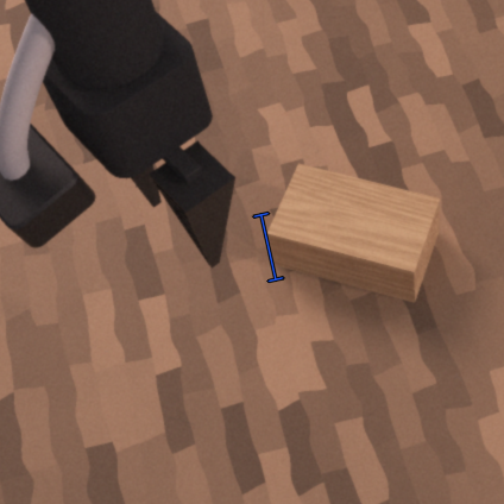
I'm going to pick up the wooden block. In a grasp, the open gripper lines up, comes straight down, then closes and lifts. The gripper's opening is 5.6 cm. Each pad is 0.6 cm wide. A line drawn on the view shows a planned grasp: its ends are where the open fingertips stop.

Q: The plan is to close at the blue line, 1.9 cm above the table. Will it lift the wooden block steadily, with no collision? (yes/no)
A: no
